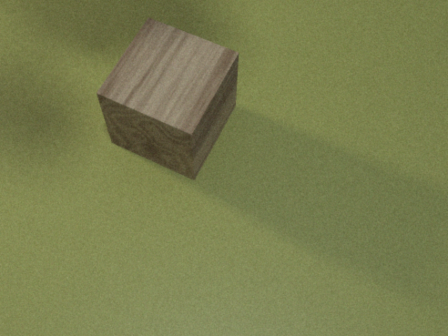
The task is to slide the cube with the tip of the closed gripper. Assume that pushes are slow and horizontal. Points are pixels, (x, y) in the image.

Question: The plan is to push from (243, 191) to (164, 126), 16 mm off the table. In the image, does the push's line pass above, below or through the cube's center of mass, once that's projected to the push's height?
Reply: Below it

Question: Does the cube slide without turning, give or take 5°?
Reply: No
